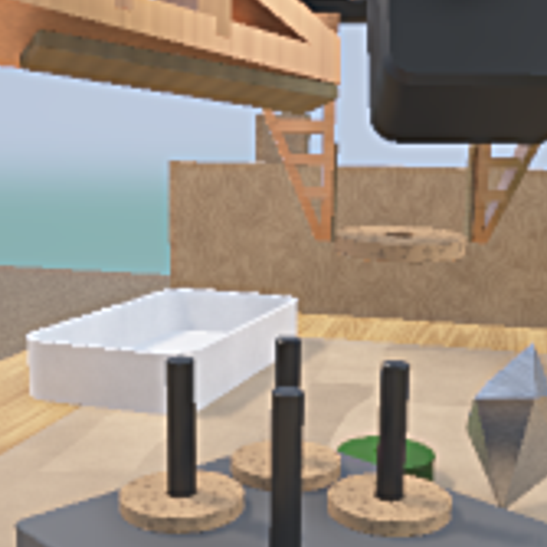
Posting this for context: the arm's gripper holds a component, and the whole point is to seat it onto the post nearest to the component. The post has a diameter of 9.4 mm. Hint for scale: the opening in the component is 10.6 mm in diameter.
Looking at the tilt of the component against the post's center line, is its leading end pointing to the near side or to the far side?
Far side
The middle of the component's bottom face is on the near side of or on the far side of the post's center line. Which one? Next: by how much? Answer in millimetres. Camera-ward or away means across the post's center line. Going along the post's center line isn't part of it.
Hard to tell from this view: somewhere between 7.0 mm to the near side and 11.0 mm to the far side. A closer look or another angle would help.
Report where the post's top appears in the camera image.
(395, 362)
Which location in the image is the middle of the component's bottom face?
(399, 251)
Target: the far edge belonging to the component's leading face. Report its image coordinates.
(399, 242)
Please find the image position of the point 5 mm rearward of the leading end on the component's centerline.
(400, 236)
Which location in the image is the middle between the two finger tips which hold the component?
(400, 241)
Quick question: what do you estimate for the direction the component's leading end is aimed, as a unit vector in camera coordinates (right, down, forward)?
[-0.02, 0.96, 0.27]
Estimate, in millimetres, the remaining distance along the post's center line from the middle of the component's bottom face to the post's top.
35.4 mm
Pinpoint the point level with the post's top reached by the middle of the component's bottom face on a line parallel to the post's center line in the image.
(394, 360)
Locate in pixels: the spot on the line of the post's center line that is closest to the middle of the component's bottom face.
(401, 253)
